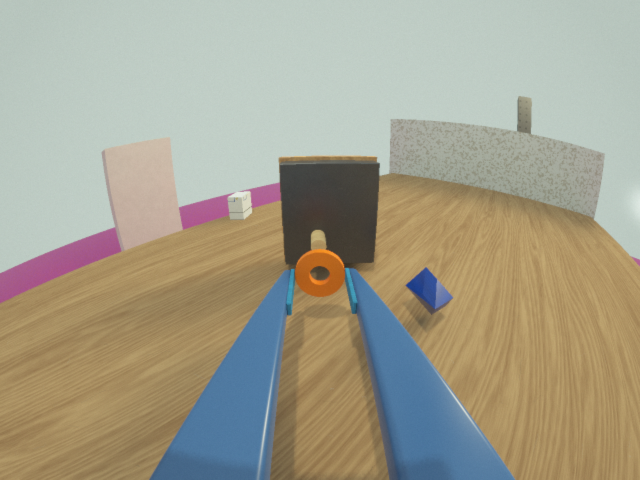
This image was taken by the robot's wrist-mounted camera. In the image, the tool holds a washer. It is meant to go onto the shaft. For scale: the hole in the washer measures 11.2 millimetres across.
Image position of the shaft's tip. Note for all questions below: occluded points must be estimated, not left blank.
(318, 246)
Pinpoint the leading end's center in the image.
(320, 271)
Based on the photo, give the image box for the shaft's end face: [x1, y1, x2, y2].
[310, 239, 326, 253]
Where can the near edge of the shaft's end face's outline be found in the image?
(318, 239)
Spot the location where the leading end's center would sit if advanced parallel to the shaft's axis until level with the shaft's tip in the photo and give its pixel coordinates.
(318, 244)
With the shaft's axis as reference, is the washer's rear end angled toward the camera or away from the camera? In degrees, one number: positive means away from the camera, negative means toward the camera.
-3
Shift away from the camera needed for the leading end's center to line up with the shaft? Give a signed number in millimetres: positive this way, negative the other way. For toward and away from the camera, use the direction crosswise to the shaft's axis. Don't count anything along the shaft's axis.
2
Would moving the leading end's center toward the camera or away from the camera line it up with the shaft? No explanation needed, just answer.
away
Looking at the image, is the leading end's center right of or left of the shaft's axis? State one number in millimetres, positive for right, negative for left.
0
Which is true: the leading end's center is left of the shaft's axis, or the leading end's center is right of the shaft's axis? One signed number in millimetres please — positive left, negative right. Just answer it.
0
